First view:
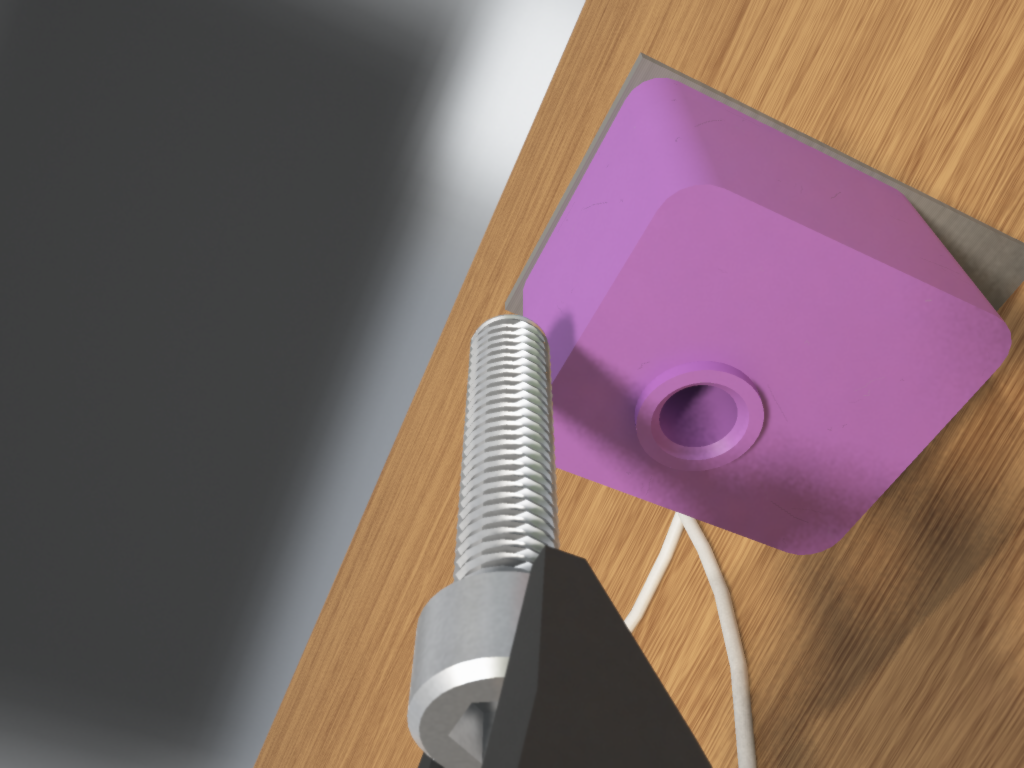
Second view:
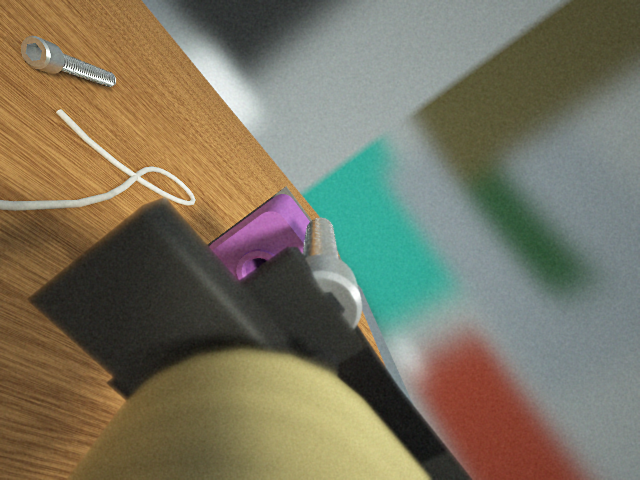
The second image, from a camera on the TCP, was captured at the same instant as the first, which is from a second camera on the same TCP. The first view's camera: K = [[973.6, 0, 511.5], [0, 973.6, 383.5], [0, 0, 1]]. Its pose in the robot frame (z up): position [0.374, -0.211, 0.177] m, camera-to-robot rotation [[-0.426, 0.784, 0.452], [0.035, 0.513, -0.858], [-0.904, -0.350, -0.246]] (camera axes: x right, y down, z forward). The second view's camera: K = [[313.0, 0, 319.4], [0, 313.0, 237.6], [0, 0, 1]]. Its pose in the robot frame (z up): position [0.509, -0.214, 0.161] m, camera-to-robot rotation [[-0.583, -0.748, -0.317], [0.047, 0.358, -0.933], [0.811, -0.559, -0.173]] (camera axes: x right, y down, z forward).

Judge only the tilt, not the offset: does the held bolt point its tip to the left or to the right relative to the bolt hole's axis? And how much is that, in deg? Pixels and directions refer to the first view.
0 deg
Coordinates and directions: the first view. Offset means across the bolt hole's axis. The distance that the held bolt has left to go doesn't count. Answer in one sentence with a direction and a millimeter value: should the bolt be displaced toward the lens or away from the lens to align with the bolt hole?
It should be displaced 25.7 mm away from the lens.
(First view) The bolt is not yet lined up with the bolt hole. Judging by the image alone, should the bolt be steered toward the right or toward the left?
Toward the right
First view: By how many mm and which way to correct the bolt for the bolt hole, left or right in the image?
36.2 mm right
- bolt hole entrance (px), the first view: x=699, y=422
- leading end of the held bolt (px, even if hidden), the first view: x=509, y=346
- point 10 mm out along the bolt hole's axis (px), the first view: x=707, y=452
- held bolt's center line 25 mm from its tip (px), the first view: x=509, y=422
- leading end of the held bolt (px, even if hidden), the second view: x=319, y=230
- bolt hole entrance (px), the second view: x=259, y=272
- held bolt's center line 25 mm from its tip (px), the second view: x=320, y=244
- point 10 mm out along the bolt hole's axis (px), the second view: x=255, y=279
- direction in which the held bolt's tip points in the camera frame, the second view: [0.00, -0.29, 0.96]
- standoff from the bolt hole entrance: 0.02 cm
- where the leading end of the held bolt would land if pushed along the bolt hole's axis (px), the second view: x=319, y=230
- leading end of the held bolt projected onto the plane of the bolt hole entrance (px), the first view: x=509, y=345
